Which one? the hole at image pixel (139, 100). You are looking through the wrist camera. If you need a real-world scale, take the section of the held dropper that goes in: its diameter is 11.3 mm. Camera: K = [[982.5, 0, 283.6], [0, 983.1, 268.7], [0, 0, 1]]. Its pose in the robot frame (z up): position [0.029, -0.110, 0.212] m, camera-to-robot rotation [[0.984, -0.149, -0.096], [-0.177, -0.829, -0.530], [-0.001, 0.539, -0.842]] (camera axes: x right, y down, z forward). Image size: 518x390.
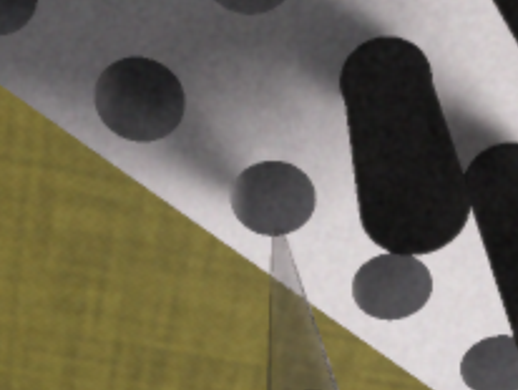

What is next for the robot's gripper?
Swing the held dropper's back end 4.3 degrees left, pivoting on its leading end. Move the held dropper 26.8 mm left and 18.6 mm to the near side. Then slide it straight in.

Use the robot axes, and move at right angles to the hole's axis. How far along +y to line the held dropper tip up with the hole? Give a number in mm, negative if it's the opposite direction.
26.6

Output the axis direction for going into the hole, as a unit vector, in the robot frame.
[0.00, 0.00, -1.00]

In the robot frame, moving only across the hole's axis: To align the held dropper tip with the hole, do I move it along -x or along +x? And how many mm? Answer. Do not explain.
19.0 mm -x

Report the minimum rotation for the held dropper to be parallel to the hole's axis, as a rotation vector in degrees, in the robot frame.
[0, -5, 0]
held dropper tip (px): x=278, y=233
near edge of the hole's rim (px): x=143, y=57
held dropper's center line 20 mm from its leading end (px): x=287, y=294
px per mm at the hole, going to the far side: 5.5
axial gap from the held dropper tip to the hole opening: 5.5 mm
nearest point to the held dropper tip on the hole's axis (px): x=135, y=113
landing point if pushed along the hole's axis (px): x=278, y=217
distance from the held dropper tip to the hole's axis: 32.6 mm
